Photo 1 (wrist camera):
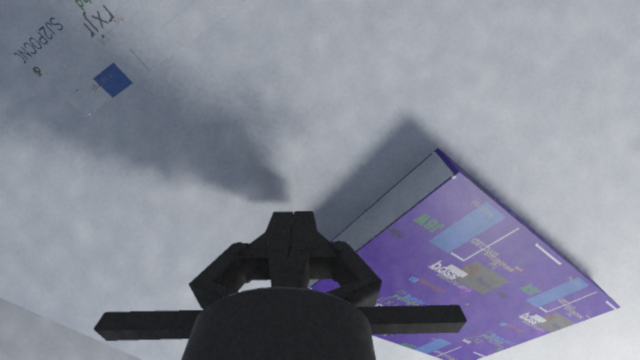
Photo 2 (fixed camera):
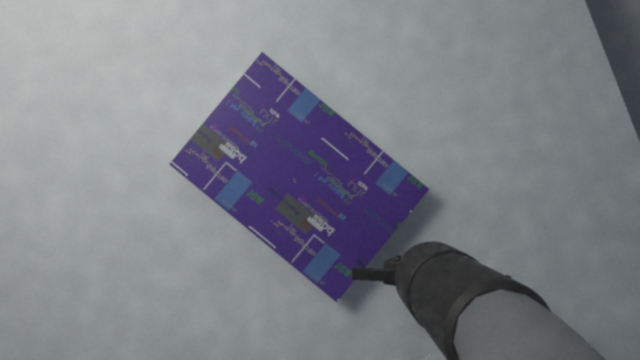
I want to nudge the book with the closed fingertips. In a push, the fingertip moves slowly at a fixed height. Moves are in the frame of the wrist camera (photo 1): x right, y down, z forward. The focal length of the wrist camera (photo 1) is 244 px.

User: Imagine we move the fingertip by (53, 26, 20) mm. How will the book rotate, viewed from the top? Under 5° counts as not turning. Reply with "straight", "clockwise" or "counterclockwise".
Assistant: straight

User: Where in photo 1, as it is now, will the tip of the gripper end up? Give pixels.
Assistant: (388, 261)
